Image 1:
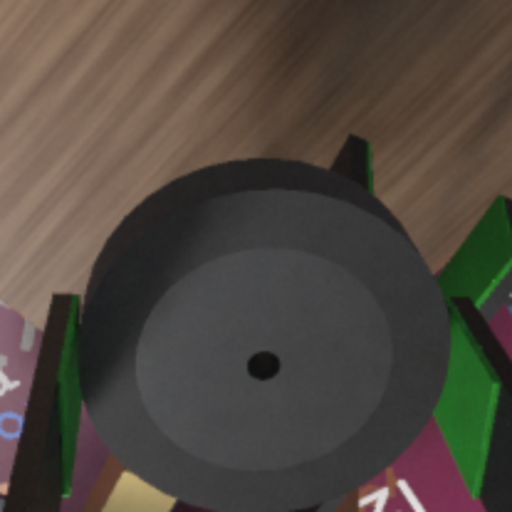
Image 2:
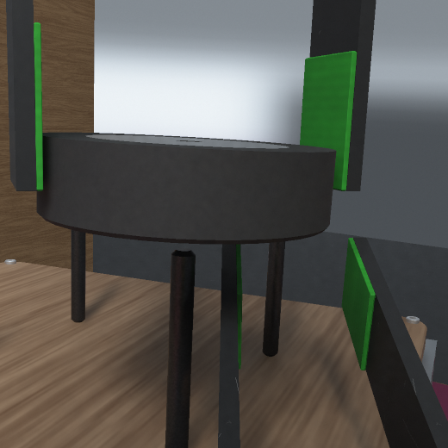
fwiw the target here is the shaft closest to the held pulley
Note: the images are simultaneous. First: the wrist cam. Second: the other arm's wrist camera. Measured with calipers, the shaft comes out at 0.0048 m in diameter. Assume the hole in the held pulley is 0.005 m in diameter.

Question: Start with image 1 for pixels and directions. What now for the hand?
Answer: It's lined up and straight, so push it straight on.
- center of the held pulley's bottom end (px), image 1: (254, 320)
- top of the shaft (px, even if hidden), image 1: (250, 303)
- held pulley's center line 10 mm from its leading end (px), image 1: (260, 351)
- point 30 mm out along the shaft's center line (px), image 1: (268, 398)
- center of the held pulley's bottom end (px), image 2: (185, 216)
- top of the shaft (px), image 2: (183, 249)
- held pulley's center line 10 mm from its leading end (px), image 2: (187, 164)
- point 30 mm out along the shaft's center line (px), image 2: (189, 91)
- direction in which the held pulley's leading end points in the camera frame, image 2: [-0.06, 0.98, 0.20]
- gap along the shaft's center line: 6.4 mm
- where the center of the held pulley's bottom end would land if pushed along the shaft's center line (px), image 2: (183, 249)
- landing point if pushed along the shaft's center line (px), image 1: (250, 303)
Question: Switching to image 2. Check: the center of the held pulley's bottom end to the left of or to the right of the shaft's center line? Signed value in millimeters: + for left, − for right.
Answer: -0.1
